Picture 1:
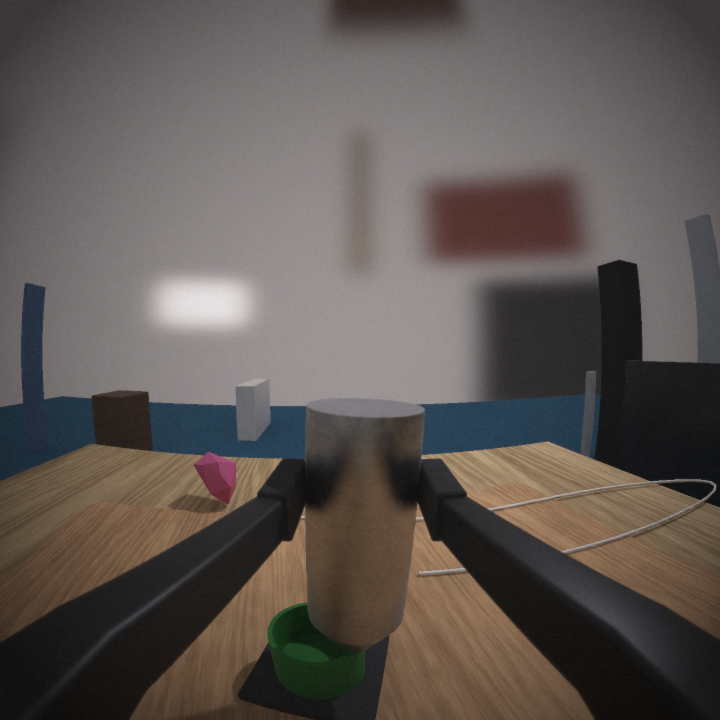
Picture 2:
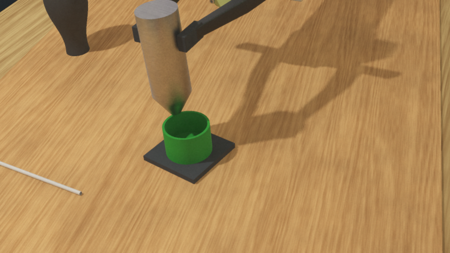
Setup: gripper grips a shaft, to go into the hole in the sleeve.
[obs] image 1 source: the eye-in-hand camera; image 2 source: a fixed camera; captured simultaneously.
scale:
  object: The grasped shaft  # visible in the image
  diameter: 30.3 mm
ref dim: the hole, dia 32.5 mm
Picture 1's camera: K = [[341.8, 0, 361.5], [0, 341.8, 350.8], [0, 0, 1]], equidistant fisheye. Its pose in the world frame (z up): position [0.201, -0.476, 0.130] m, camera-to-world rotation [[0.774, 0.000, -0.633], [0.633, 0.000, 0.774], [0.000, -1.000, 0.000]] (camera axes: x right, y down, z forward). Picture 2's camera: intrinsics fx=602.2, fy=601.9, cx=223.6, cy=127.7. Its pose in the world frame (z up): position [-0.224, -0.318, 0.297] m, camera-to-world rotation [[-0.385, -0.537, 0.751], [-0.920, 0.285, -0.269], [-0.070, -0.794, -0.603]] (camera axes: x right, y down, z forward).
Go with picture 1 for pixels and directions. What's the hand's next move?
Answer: Swing the shaft's upper end 2° to the left, pivoting on its tip. Shift the shaft 13.1 mm to the left and 10.1 mm further from the camera. Then guide it straight in.
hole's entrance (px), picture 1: [316, 631]
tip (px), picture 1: [354, 644]
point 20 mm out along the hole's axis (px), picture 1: [312, 593]
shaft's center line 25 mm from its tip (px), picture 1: [356, 595]
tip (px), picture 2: [175, 111]
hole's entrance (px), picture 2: [185, 124]
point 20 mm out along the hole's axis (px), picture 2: [182, 102]
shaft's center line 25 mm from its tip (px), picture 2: [170, 84]
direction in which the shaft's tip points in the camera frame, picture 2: [0.11, 0.80, 0.59]
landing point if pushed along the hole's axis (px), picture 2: [176, 114]
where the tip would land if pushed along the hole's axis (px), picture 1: [354, 648]
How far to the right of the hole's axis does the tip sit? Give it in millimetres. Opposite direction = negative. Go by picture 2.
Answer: -6.3
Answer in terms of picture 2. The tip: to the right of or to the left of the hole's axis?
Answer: left
